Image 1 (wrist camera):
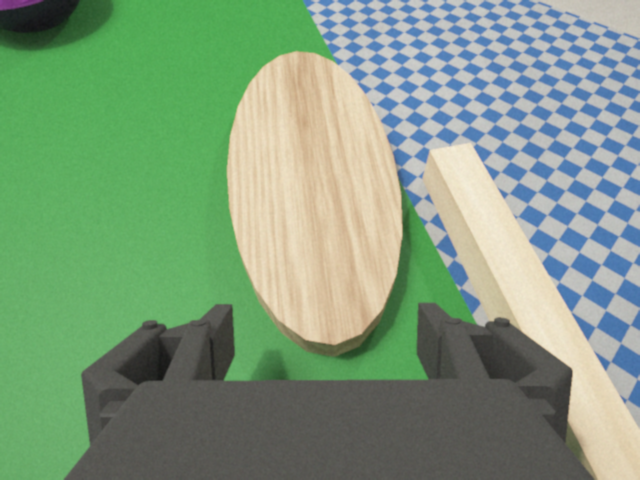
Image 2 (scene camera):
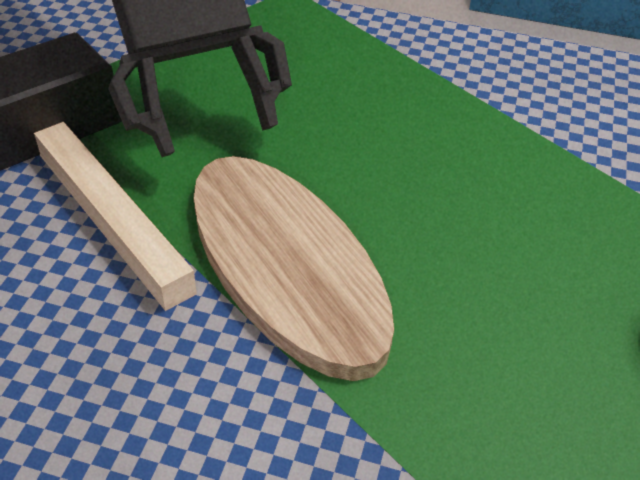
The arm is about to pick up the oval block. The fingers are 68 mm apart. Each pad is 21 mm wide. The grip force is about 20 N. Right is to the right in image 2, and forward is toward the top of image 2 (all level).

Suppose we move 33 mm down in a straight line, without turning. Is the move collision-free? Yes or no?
No
